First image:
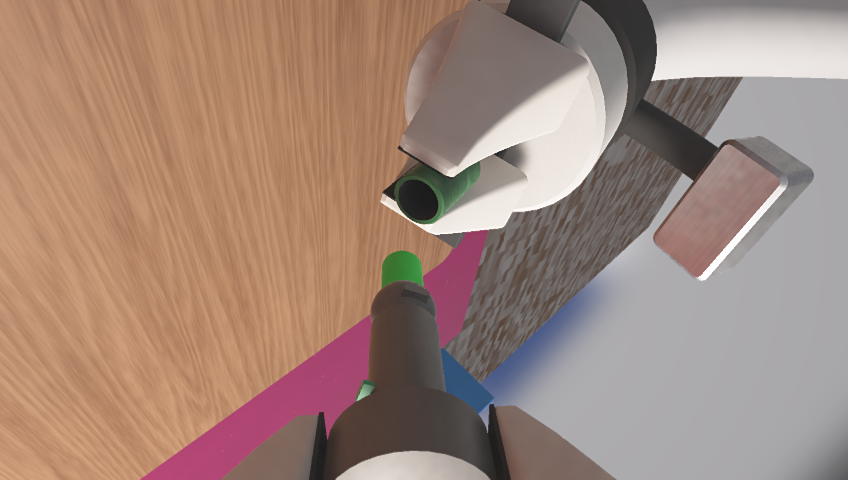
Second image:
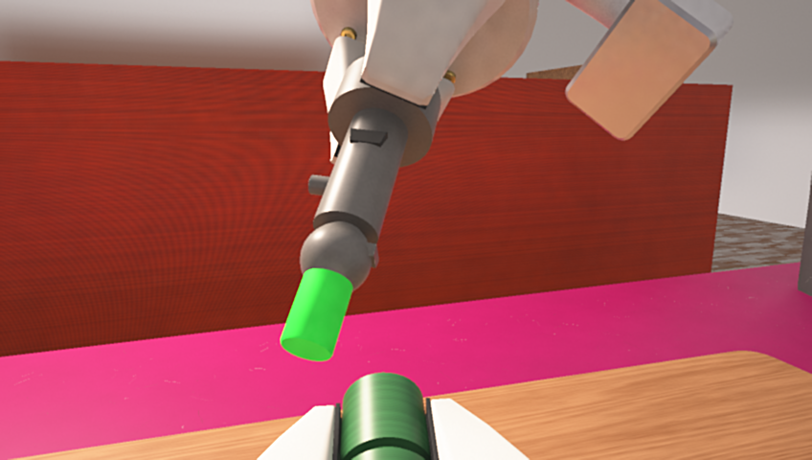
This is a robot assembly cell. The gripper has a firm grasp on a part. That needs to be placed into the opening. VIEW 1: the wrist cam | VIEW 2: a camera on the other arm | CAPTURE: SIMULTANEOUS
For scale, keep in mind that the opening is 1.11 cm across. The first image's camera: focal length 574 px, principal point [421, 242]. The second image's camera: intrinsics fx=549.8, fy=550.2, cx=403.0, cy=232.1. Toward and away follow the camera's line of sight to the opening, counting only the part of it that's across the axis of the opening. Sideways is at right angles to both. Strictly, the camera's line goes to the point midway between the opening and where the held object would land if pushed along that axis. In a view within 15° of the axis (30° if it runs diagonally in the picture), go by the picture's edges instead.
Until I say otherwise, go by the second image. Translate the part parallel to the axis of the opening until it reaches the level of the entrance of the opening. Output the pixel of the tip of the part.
[300, 384]

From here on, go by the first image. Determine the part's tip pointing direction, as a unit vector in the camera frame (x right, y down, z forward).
[-0.05, -0.46, 0.88]

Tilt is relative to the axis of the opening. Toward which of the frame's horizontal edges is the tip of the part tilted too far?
Toward the top edge

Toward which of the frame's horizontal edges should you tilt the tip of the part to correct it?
Toward the bottom edge

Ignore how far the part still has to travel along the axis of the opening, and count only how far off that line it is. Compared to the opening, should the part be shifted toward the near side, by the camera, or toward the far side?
Toward the near side, 11.2 mm.

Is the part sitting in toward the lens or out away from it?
out

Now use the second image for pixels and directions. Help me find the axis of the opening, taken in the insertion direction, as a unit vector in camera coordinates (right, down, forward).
[0.06, 0.45, -0.89]

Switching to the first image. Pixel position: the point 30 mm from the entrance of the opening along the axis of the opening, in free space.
[347, 264]

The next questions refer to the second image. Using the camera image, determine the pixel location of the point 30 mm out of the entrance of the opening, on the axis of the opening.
[378, 302]

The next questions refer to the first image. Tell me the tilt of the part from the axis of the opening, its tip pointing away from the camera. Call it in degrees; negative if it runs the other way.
+25

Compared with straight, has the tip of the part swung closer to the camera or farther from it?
farther

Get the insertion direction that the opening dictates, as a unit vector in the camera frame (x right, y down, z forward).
[0.47, -0.49, 0.73]

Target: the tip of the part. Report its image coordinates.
[401, 267]

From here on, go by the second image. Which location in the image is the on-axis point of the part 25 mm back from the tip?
[343, 237]

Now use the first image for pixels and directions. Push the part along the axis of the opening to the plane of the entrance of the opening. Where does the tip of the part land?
[418, 249]

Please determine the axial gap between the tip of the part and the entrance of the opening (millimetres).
8.8

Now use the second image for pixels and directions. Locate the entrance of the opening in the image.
[383, 402]

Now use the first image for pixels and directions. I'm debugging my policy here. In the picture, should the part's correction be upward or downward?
Upward

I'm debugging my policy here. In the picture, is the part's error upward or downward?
Downward

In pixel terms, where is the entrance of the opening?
[418, 200]

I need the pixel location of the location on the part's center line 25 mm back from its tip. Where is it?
[404, 328]

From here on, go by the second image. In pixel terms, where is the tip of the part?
[305, 349]
